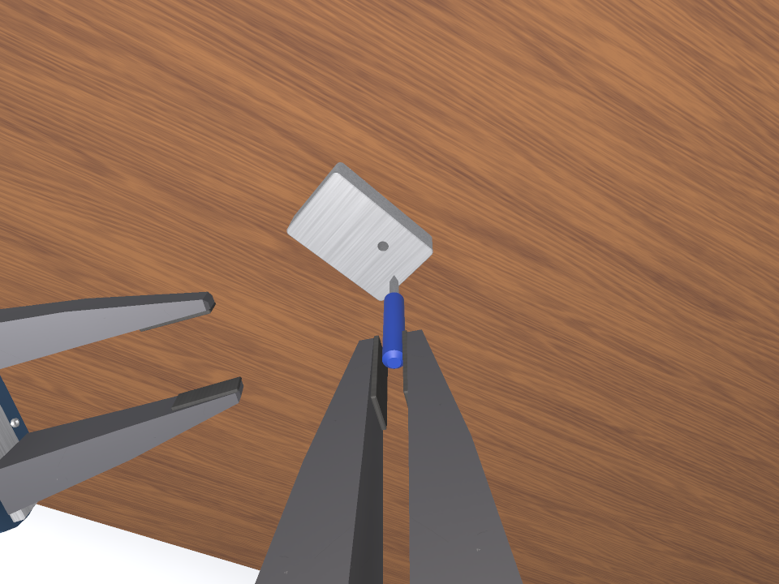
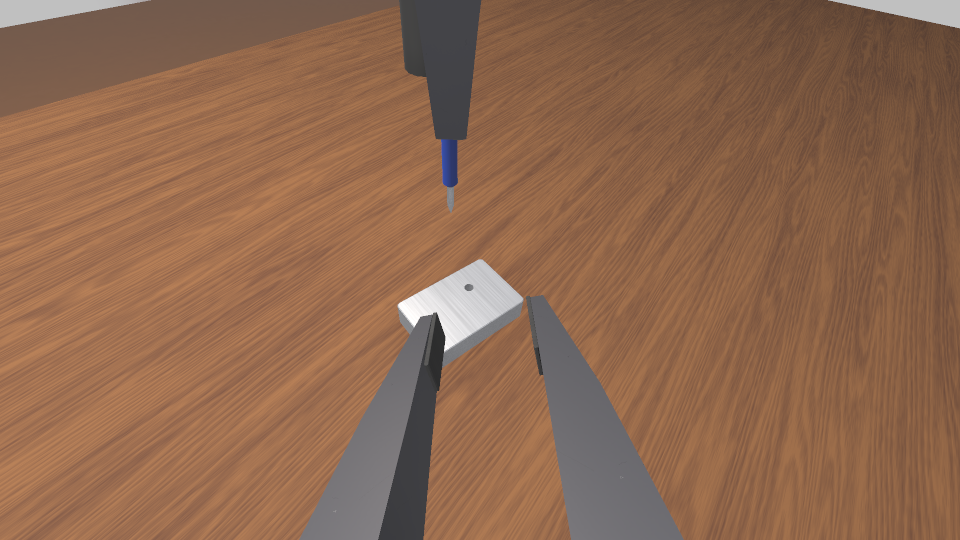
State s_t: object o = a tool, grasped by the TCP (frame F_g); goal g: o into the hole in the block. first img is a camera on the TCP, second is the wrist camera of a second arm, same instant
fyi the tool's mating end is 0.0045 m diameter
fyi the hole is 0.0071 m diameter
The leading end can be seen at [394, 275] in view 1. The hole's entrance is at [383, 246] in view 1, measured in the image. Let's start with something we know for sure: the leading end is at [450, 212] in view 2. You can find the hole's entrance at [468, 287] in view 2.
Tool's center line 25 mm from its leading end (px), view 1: [394, 302]
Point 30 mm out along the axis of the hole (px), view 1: [379, 270]
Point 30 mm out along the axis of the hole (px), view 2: [470, 261]
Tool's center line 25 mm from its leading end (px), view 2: [450, 180]
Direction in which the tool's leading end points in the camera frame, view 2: [-0.04, 0.70, 0.72]
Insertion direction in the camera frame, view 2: [-0.06, 0.66, 0.75]
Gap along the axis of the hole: 63.6 mm
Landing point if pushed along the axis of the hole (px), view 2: [450, 274]
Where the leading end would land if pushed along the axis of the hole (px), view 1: [398, 222]

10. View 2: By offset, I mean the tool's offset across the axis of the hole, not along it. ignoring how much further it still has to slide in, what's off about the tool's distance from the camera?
it's too far

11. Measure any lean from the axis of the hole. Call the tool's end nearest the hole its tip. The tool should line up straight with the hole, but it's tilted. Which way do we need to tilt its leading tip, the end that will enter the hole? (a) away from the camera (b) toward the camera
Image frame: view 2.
a

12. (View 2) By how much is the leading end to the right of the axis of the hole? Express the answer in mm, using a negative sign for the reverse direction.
-14.5

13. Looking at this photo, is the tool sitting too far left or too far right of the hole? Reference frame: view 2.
It's sitting too far left.

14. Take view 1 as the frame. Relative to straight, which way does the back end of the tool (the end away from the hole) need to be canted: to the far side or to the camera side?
Far side
